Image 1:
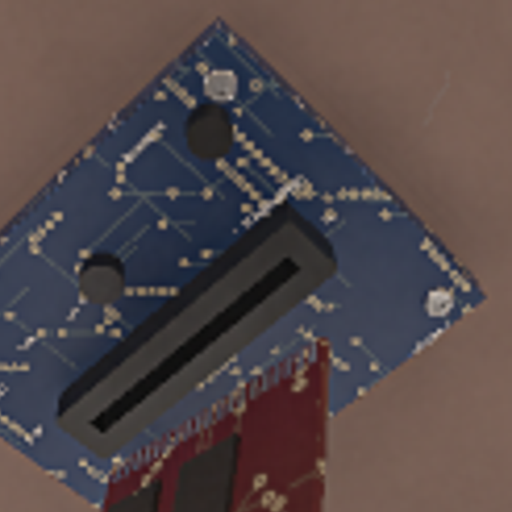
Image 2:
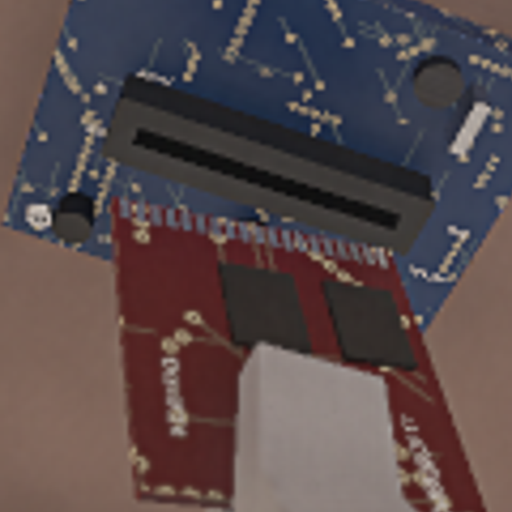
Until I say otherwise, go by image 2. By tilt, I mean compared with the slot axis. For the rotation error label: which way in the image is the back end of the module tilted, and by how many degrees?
Right, 11°
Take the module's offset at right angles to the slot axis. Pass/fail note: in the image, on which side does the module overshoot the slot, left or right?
Left
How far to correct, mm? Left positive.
-1.7 mm
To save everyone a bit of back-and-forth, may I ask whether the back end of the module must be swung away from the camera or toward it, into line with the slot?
Toward
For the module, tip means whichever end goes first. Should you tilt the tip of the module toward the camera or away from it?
away
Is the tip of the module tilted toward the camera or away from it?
toward
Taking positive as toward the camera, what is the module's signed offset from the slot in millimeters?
+2.6 mm
